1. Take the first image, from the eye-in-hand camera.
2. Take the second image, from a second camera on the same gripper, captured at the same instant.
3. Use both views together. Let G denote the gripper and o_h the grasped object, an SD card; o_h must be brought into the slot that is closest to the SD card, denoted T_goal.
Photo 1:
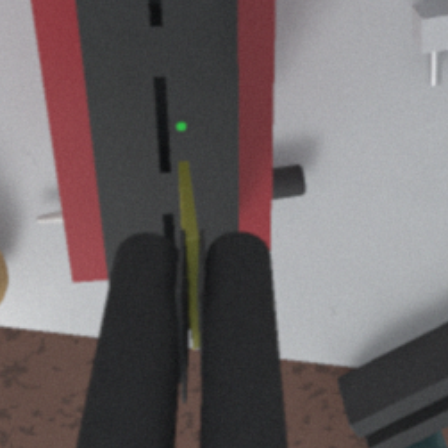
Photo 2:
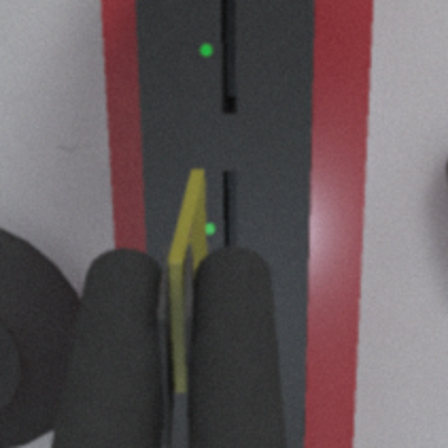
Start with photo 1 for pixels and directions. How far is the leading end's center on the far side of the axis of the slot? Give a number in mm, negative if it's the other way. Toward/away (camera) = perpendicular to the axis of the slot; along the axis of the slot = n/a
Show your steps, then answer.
Photo 1: leading end at x=185, y=212, slot at x=162, y=126
Photo 2: leading end at x=200, y=229, slot at x=230, y=228
Let g be the gap along the axis, d the offset away from photo 1's camera, and s the offset to the right in photo 1
s ≈ 3.2 mm
In photo 1 it looks 18.2 mm out along the axis: 0.48 g + 0.87 d - 0.01 s = 18.2
In photo 2 it looks 1.3 mm out along the axis: 0.39 g - 0.89 d + 0.22 s = 1.3
Solving: g = 21.8 mm, d = 8.9 mm
Final answer: 8.9
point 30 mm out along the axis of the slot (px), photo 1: x=168, y=200
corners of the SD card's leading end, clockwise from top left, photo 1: x=178, y=161, x=188, y=160, x=193, y=260, x=183, y=260
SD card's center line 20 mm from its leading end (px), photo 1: x=191, y=261
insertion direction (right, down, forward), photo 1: [-0.17, -0.59, 0.79]
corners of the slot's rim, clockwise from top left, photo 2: x=222, y=170, x=236, y=170, x=237, y=284, x=224, y=284
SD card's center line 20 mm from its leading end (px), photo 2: x=187, y=288
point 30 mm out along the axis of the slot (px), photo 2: x=216, y=294
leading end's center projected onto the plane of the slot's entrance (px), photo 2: x=212, y=187
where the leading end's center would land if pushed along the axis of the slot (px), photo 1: x=180, y=159
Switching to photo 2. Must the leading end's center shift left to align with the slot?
no
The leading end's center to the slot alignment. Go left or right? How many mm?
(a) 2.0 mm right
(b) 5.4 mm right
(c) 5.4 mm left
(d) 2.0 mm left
b
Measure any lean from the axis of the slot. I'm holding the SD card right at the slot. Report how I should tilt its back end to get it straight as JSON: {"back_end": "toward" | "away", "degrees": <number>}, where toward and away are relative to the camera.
{"back_end": "toward", "degrees": 6}
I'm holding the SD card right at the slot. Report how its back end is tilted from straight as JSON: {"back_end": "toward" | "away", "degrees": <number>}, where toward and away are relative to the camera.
{"back_end": "away", "degrees": 6}
